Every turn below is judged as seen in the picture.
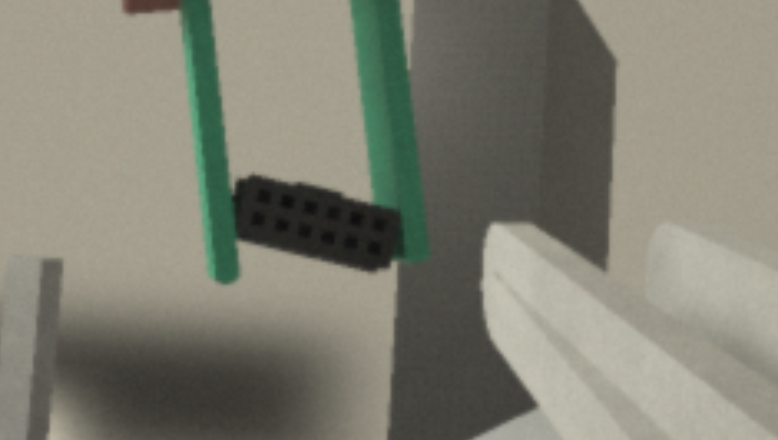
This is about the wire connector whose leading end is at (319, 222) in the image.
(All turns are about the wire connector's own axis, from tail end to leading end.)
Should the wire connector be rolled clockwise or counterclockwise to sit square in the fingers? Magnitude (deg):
20 degrees counterclockwise
